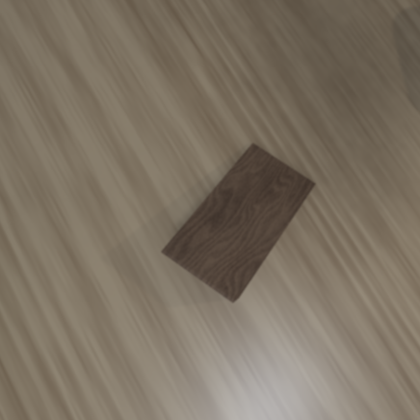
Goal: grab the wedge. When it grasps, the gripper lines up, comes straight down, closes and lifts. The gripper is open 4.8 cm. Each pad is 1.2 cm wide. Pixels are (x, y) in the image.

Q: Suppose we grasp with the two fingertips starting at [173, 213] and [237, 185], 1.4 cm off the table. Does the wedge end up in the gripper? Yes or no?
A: No
